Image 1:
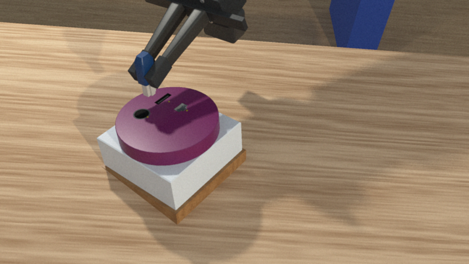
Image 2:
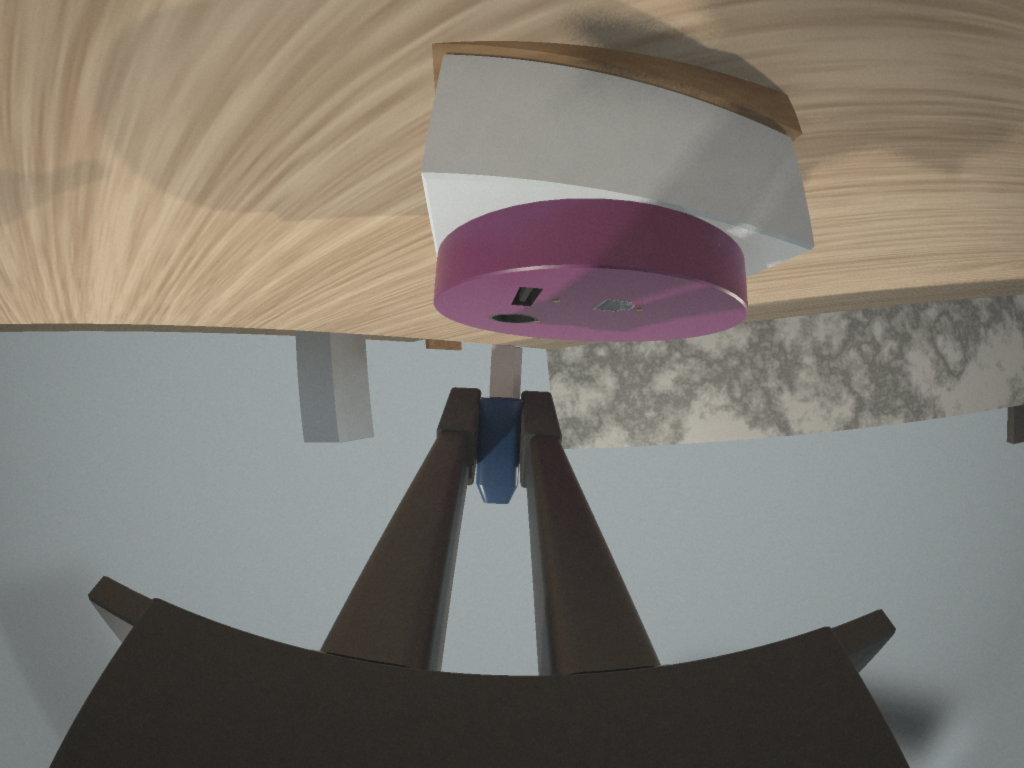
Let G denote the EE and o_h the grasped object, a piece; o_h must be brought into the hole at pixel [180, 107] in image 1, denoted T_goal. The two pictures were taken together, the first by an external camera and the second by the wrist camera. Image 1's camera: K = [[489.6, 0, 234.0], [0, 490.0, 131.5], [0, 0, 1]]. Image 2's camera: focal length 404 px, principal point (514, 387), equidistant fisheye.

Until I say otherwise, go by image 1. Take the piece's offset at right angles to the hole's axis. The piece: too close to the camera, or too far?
Too far

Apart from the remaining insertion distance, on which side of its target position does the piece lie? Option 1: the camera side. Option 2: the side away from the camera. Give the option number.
2

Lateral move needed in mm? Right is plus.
28 mm

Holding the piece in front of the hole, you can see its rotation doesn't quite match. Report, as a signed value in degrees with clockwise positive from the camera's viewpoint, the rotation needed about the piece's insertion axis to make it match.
+4.8 degrees

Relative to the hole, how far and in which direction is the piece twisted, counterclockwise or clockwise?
It's twisted 4.8° counterclockwise.

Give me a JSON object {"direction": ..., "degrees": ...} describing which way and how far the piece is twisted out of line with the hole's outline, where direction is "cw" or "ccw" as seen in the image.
{"direction": "ccw", "degrees": 4.8}
